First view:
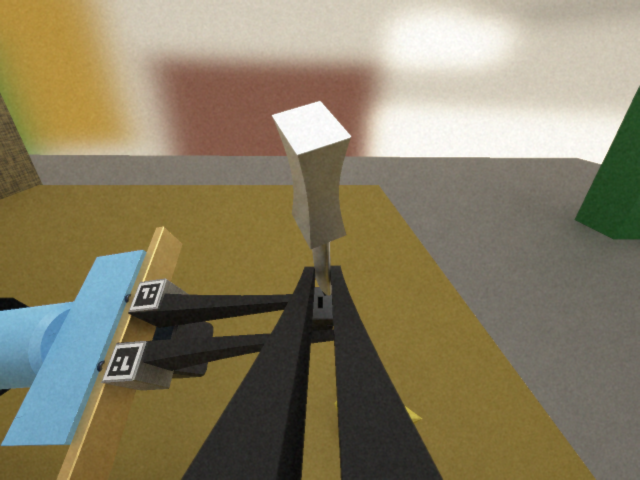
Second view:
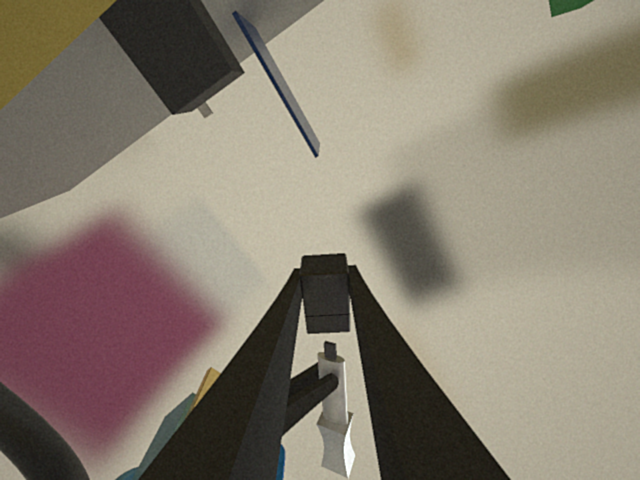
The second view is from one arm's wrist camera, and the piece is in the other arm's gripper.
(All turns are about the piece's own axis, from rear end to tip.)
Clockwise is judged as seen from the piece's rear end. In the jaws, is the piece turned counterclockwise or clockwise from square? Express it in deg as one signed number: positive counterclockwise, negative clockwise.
23
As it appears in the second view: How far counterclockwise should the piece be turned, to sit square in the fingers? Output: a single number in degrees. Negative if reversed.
23
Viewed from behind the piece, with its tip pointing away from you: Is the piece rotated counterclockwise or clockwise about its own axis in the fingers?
Counterclockwise
